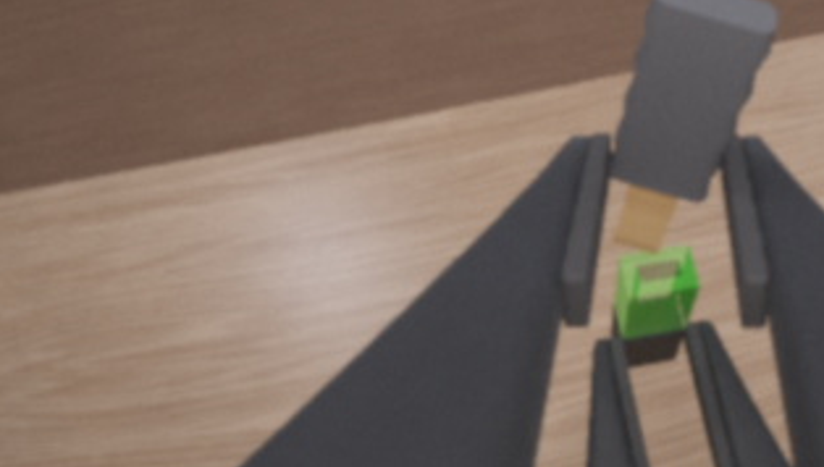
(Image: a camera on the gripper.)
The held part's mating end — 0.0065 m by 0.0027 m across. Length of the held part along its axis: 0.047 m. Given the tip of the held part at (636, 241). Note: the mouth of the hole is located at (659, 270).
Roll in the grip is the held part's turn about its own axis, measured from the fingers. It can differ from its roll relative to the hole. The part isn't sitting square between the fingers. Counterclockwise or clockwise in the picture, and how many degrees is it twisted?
Clockwise, 12°

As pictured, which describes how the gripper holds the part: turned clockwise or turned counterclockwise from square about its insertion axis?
It's held turned clockwise from square.

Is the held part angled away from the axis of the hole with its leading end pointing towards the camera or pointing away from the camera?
towards

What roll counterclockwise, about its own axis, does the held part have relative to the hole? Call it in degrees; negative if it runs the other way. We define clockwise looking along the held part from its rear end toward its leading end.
-26

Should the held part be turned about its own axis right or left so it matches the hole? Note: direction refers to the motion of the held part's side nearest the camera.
right

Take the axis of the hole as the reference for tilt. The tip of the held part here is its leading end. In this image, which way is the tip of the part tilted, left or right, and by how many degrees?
Left, 5 degrees

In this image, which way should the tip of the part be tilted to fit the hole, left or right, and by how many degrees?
Right, 5 degrees

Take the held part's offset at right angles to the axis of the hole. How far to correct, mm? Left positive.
-4.1 mm

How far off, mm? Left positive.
4.1 mm

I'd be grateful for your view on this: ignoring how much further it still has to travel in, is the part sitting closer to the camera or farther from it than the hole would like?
closer

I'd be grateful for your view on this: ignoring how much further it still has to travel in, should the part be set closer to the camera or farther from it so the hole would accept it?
farther
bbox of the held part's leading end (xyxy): [611, 226, 660, 255]
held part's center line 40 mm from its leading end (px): (701, 50)

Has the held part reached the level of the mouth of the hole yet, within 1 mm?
no
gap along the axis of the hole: 12.7 mm
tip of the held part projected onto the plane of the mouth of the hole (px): (630, 279)
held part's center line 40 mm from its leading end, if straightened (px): (663, 55)
